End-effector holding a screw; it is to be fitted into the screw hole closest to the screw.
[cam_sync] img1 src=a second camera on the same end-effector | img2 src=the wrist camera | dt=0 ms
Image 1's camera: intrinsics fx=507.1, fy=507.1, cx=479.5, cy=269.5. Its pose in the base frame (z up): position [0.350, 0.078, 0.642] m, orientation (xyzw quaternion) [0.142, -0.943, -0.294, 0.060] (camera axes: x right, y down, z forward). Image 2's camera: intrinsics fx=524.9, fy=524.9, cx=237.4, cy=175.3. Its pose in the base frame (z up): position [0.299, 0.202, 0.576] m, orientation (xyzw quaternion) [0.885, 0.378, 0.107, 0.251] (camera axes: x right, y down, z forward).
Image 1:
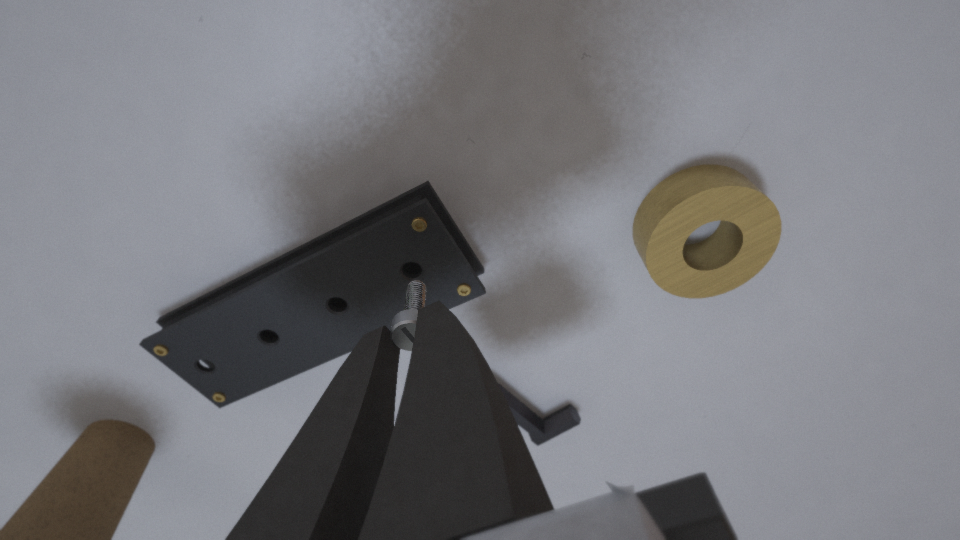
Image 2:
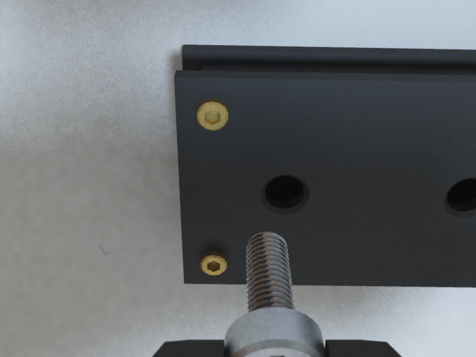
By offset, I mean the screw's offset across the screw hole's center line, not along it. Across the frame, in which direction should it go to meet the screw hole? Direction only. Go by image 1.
left

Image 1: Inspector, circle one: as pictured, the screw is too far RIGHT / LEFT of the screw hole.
Right

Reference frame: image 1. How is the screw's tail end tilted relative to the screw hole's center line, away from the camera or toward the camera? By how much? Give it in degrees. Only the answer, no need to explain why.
0 degrees

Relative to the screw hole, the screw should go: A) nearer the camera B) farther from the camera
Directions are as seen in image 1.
B

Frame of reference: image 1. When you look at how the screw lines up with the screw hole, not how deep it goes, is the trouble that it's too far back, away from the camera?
No
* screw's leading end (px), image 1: [416, 287]
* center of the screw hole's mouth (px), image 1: [411, 271]
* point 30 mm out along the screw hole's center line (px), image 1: [403, 333]
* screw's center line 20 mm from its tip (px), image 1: [411, 331]
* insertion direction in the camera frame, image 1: [-0.03, -0.57, 0.82]
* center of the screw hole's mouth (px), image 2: [285, 195]
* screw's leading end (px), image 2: [266, 246]
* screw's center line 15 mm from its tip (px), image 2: [272, 326]
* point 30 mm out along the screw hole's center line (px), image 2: [305, 340]
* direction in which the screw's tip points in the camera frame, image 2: [0.00, -0.52, 0.85]
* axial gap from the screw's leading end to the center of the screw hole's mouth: 12 mm
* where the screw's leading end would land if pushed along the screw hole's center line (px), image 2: [263, 199]
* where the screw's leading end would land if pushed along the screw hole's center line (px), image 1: [419, 265]
